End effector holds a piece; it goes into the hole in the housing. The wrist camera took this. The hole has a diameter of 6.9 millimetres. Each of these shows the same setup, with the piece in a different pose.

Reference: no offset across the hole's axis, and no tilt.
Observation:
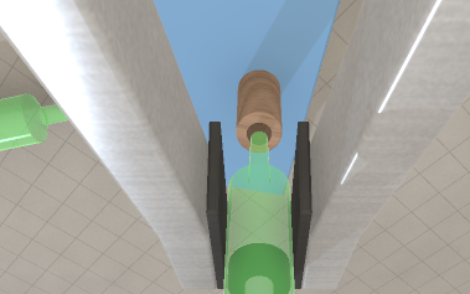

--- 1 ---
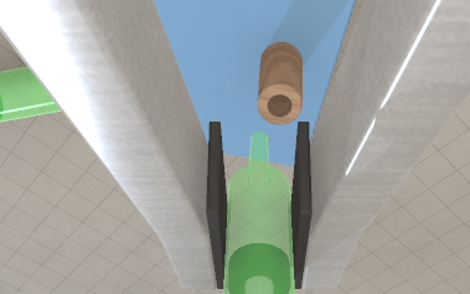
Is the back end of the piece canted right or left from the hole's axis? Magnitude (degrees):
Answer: right, 2°

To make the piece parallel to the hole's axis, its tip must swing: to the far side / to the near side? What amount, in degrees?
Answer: near side, 2°

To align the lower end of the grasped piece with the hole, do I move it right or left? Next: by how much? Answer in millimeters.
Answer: right, 5.1 mm
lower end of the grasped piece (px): (259, 138)
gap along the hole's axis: 11.7 mm

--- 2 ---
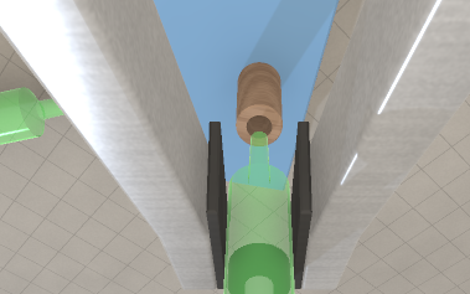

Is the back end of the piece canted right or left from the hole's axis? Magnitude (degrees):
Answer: 0°

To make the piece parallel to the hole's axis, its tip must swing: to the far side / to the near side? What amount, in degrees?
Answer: 0°

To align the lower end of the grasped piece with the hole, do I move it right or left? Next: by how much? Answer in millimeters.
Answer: 0.0 mm
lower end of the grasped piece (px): (259, 138)
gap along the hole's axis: 1.4 mm

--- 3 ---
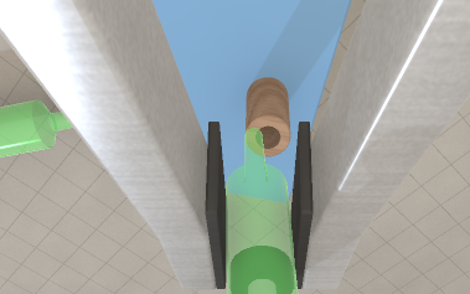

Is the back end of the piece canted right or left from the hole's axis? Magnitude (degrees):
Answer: right, 2°

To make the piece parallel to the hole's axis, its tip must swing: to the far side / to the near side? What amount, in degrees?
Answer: far side, 5°

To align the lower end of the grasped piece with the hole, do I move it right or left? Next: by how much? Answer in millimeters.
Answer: right, 3.9 mm
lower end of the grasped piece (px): (253, 135)
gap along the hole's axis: 4.1 mm

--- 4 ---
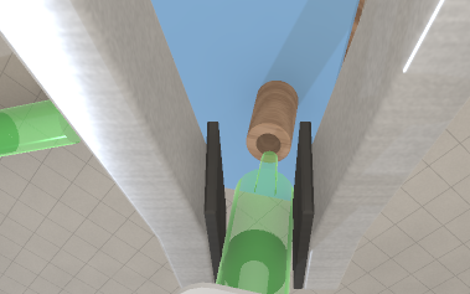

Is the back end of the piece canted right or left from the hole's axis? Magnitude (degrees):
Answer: right, 2°

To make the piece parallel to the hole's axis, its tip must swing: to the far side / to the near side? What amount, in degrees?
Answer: near side, 11°

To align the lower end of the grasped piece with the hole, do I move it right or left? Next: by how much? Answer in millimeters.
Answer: left, 1.1 mm
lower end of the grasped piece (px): (269, 158)
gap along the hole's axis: 1.2 mm

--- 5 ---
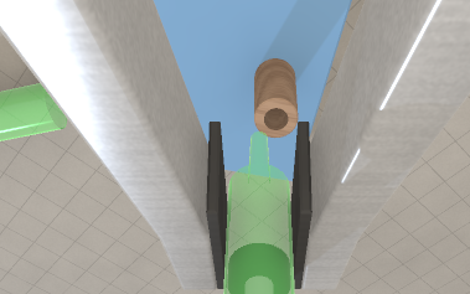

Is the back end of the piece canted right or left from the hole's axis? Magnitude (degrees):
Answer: 0°

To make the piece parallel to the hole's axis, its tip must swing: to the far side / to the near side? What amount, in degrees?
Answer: 0°

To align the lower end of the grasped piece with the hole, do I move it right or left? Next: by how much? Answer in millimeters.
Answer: right, 4.7 mm
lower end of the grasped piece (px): (259, 138)
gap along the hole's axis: 11.8 mm

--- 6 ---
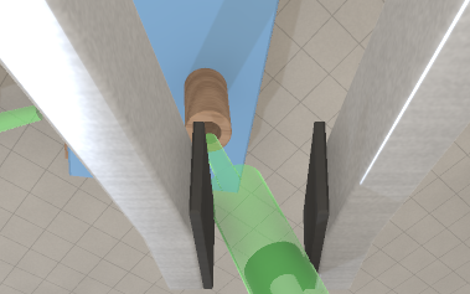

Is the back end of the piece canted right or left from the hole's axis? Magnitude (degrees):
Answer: right, 15°

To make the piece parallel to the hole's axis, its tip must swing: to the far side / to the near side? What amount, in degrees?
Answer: far side, 1°

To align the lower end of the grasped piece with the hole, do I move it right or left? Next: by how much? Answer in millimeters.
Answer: right, 0.2 mm
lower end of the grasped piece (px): (208, 140)
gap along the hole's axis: 3.6 mm

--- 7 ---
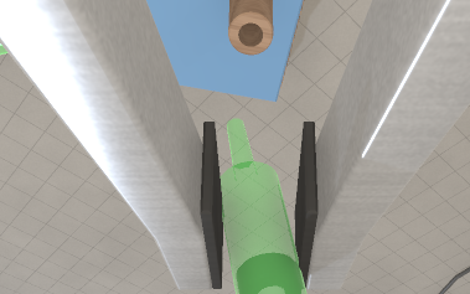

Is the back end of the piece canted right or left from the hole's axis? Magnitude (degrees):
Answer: right, 10°

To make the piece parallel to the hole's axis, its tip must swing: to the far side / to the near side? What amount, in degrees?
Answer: far side, 1°

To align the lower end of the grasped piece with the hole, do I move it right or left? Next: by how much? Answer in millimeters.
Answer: right, 3.6 mm
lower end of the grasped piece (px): (235, 125)
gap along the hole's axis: 29.8 mm
